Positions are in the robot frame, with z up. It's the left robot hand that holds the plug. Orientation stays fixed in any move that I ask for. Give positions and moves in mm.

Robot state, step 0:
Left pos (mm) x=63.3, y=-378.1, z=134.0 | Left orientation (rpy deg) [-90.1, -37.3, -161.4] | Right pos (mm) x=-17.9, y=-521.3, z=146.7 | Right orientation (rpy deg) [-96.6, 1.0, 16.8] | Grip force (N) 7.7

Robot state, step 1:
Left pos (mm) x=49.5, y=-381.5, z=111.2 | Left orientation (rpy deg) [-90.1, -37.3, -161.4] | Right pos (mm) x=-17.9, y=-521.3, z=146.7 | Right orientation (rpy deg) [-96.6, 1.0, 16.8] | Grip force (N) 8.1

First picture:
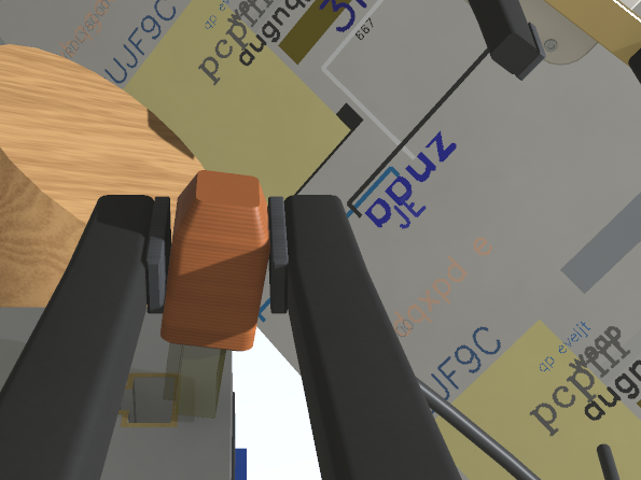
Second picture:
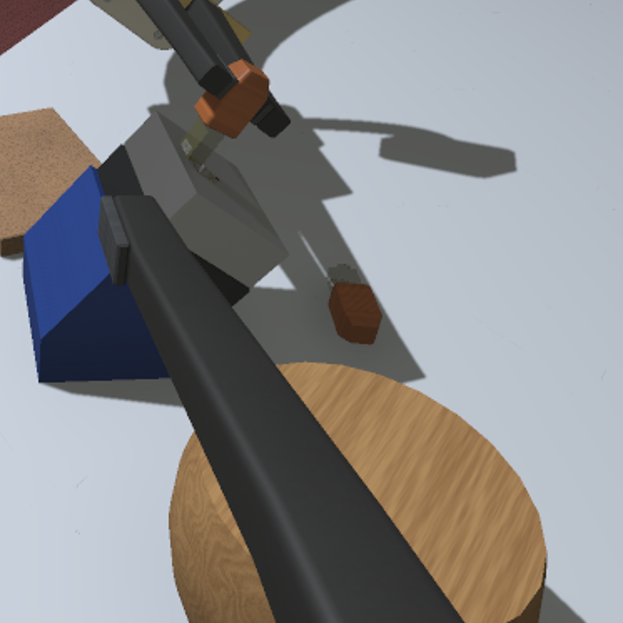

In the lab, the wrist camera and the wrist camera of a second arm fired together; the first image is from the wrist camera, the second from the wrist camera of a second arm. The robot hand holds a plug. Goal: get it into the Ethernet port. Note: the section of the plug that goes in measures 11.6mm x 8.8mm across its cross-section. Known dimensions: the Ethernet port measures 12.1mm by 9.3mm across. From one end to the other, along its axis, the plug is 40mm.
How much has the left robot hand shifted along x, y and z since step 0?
x=-13.8, y=-3.4, z=-22.8

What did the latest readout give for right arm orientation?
[-96.6, 1.0, 16.8]
